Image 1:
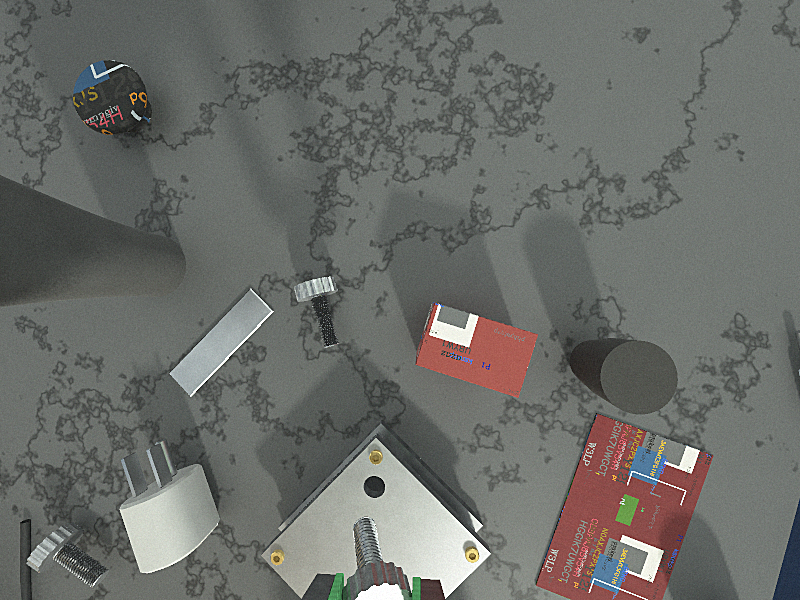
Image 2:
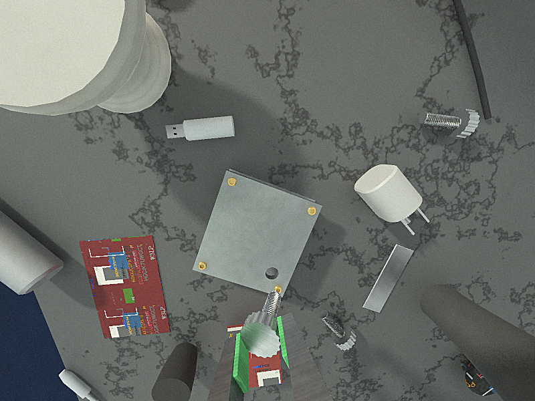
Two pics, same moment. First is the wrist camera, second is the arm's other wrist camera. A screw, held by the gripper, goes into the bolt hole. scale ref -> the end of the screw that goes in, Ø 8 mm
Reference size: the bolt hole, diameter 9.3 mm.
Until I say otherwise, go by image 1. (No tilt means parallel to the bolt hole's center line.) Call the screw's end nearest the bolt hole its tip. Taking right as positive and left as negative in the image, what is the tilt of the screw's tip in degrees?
-18°
